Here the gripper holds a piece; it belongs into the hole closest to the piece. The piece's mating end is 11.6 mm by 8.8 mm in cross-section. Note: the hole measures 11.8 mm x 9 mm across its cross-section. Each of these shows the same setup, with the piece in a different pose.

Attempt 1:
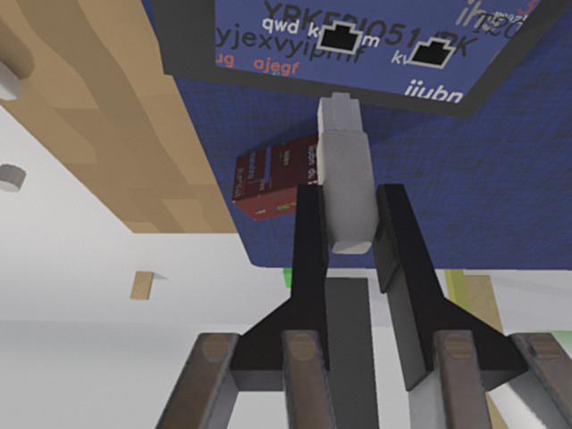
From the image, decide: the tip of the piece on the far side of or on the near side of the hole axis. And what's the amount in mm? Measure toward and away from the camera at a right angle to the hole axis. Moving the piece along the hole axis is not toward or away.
Far side, 3 mm
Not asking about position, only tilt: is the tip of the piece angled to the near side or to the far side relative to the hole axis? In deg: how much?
Far side, 1°
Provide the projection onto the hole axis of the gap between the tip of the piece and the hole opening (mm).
28 mm

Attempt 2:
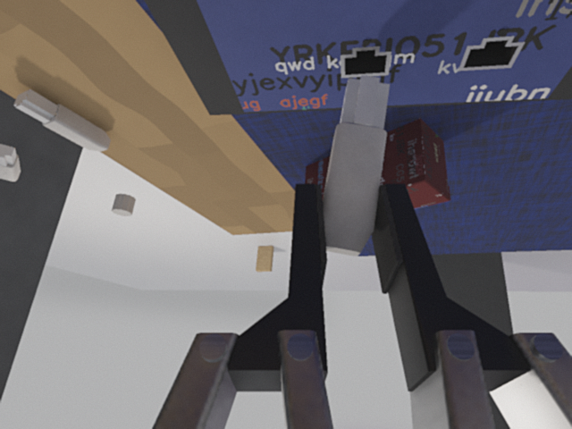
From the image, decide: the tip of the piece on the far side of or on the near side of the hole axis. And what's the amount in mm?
Far side, 2 mm
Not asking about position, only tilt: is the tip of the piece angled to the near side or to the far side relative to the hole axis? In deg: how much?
Near side, 6°
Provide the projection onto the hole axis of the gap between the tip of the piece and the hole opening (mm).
7 mm

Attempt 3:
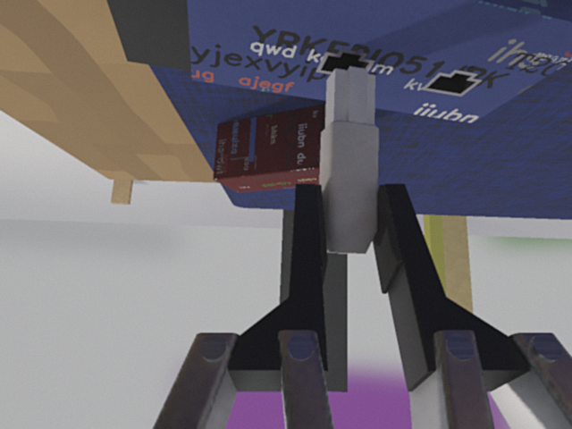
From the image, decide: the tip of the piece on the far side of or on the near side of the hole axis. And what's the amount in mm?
0 mm
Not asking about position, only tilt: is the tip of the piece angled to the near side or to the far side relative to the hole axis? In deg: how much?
Near side, 6°
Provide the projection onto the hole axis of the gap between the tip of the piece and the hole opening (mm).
3 mm

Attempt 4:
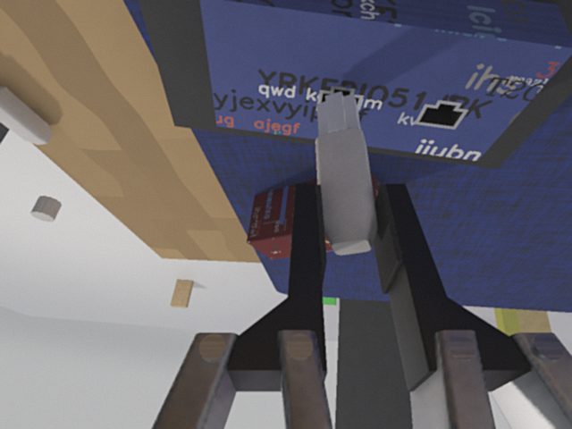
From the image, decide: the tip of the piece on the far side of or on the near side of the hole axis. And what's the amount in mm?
Near side, 3 mm
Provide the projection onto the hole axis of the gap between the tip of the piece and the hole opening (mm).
4 mm

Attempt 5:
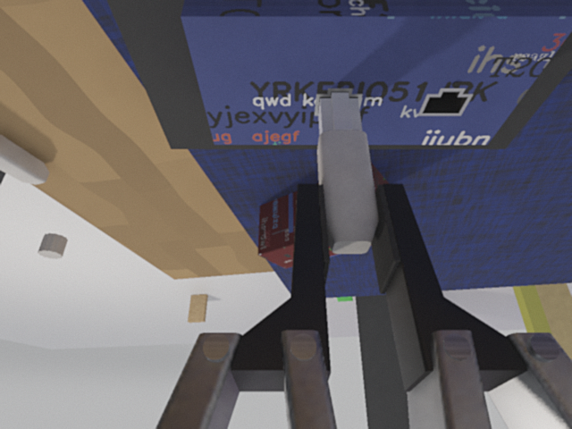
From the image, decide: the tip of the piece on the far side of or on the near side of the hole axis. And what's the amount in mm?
0 mm
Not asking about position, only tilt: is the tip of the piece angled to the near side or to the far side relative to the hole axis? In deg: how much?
0°
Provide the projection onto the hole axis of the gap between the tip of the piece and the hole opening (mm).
0 mm

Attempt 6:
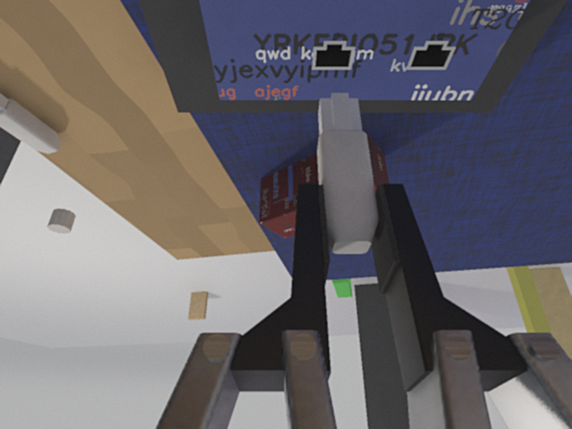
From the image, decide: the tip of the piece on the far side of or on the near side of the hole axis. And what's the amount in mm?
0 mm
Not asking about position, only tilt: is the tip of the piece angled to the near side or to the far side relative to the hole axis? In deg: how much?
0°
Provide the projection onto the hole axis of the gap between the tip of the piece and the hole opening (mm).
23 mm

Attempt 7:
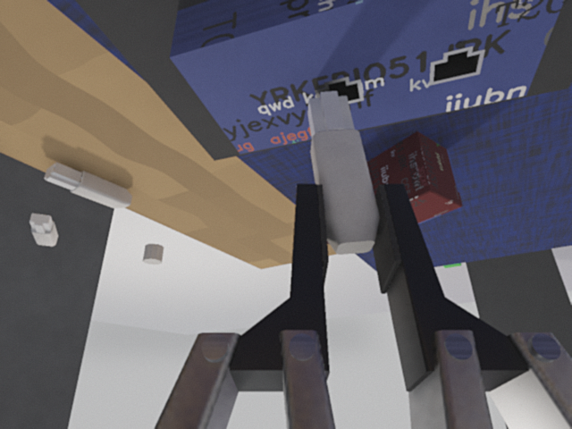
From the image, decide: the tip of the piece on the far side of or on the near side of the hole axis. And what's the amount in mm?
0 mm
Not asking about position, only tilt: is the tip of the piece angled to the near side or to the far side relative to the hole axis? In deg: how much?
Far side, 2°
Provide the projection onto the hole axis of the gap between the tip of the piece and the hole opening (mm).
2 mm

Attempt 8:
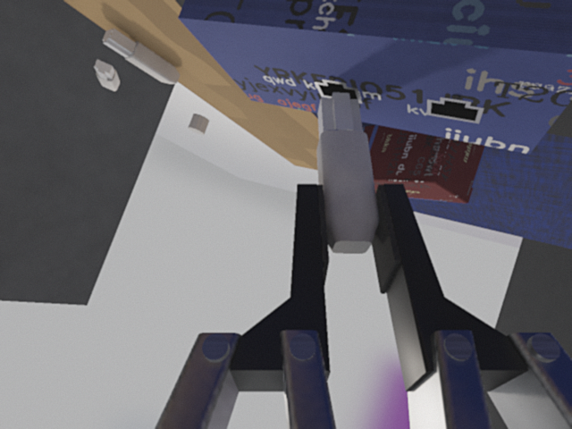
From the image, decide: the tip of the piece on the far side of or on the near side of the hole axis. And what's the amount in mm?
Far side, 2 mm
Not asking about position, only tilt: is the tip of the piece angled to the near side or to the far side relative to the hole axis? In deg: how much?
Far side, 26°
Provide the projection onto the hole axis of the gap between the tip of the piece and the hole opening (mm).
3 mm
